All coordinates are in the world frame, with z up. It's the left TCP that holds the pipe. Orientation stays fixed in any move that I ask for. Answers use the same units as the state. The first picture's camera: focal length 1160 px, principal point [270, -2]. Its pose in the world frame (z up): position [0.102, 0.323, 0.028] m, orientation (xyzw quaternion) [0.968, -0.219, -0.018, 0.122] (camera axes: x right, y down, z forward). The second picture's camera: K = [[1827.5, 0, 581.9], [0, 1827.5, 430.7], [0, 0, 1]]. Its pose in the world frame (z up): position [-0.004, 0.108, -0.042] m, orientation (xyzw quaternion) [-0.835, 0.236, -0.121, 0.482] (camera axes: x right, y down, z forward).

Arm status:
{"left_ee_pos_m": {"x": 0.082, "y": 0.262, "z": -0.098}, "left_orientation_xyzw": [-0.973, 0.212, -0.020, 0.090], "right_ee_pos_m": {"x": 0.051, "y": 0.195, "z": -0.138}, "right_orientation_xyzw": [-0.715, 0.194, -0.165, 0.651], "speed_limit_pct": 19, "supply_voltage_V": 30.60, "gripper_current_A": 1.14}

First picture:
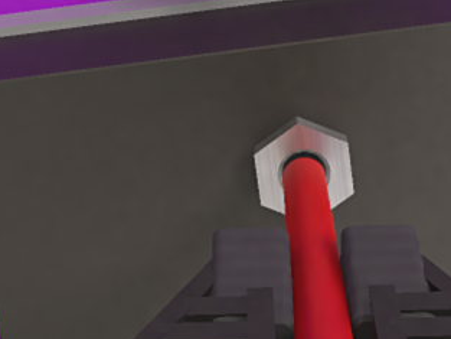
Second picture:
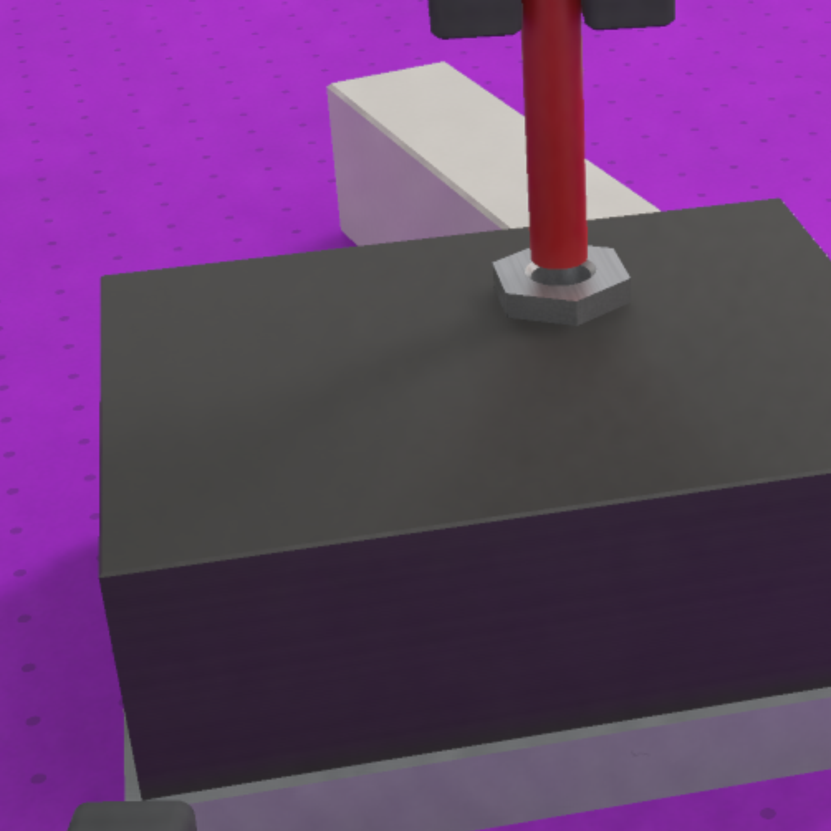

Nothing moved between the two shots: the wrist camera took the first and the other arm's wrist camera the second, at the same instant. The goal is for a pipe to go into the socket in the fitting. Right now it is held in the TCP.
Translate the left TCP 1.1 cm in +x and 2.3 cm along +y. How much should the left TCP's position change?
{"x": 0.011, "y": 0.023, "z": 0.000}
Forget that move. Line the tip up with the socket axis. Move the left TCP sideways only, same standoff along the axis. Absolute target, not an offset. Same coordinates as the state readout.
{"x": 0.082, "y": 0.262, "z": -0.098}
